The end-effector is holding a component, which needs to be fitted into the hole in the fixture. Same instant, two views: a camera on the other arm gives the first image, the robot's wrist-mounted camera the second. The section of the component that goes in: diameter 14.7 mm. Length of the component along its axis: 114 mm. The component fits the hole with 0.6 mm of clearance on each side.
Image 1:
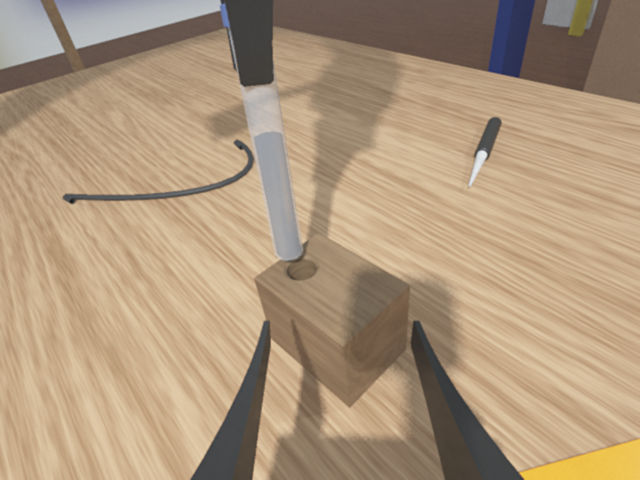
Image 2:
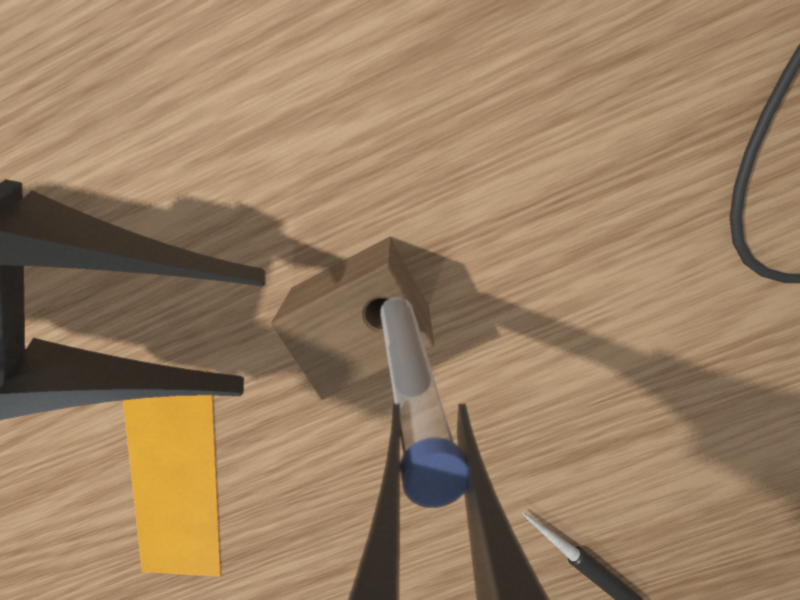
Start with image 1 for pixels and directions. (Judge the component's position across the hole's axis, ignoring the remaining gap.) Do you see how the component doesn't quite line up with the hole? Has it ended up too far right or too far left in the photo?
It's ended up too far left.

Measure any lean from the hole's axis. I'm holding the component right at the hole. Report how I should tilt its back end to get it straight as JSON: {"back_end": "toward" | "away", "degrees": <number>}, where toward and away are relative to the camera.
{"back_end": "toward", "degrees": 5.6}

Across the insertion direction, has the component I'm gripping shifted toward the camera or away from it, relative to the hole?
It has shifted away from the camera.

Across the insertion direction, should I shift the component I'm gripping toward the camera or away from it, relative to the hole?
I should shift it toward the camera.
